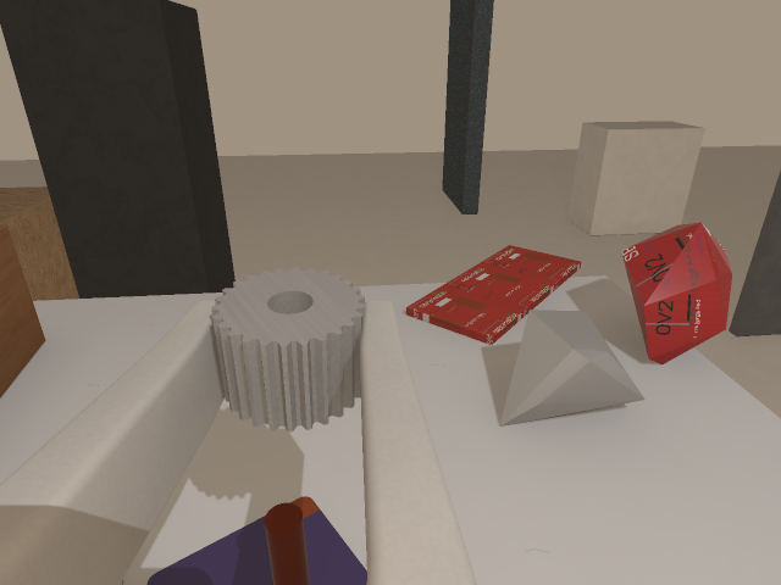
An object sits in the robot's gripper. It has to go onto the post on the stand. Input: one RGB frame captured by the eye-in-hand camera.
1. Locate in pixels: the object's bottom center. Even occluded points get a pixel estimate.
(295, 381)
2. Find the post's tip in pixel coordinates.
(283, 517)
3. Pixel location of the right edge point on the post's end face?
(302, 513)
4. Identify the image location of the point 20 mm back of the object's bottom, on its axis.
(291, 313)
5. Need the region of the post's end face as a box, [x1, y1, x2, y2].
[264, 502, 302, 533]
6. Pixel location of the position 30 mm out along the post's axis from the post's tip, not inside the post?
(272, 427)
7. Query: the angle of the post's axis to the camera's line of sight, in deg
42°
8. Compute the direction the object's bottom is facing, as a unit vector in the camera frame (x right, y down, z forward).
[-0.04, 0.86, 0.50]
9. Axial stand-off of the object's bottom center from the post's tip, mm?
38 mm
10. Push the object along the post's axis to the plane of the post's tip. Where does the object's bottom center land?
(306, 493)
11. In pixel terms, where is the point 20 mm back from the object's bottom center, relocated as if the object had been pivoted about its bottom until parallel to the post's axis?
(288, 309)
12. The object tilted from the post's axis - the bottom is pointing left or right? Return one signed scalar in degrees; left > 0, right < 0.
1
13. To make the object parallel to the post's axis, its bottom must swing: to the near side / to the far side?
Near side
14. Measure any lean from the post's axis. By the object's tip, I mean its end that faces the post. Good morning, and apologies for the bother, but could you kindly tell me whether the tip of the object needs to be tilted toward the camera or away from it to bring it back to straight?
Toward
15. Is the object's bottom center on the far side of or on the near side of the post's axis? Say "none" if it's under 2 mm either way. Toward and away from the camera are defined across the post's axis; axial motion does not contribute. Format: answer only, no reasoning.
Far side
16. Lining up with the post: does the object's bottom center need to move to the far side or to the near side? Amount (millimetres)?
Near side, 7 mm
